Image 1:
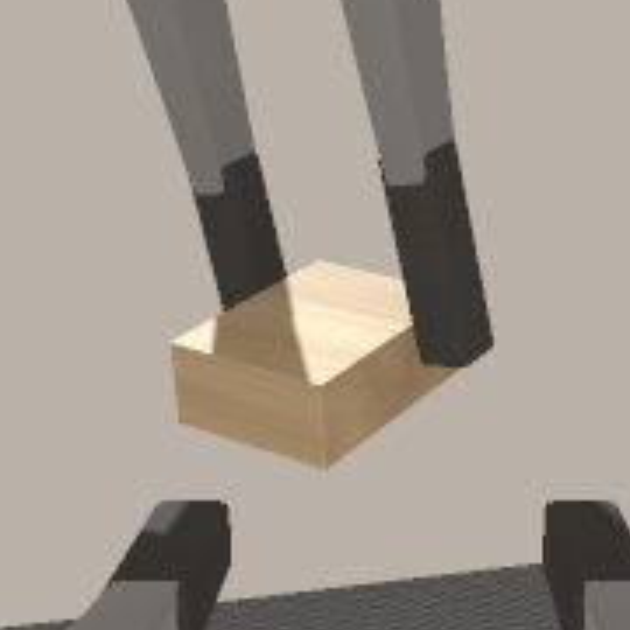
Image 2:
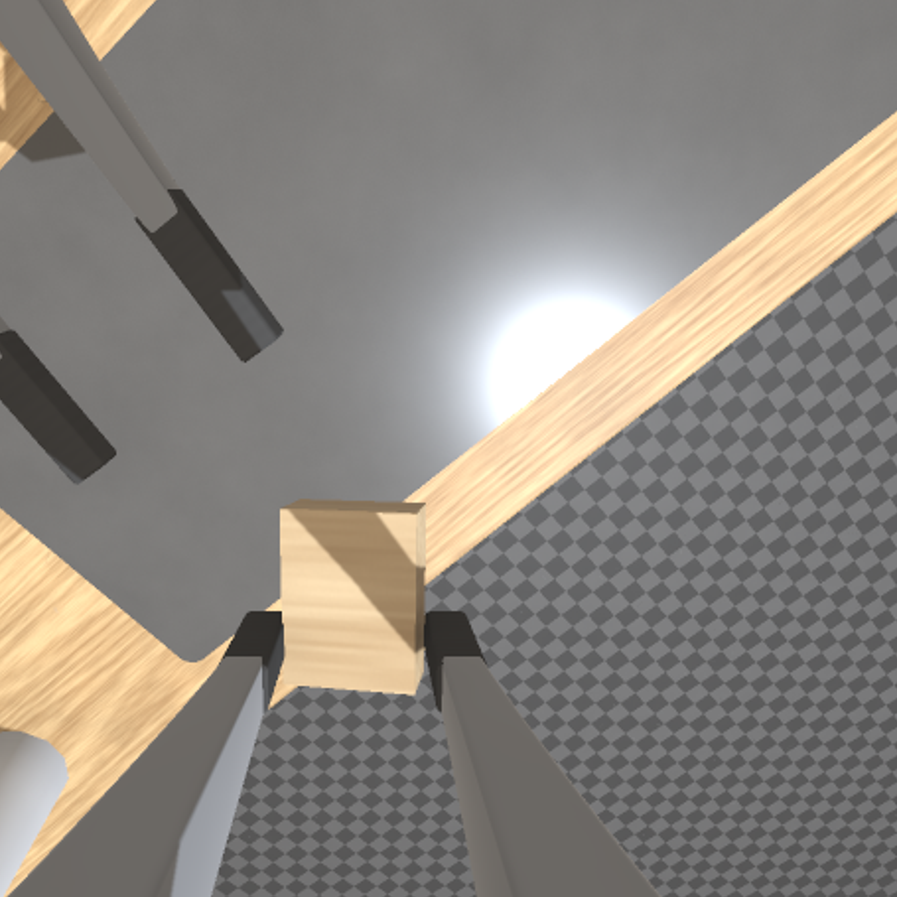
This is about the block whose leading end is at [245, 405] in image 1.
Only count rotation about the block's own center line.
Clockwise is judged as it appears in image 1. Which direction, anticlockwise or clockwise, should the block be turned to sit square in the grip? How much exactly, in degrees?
12° anticlockwise
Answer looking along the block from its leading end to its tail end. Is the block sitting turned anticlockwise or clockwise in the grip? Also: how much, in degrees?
12° clockwise
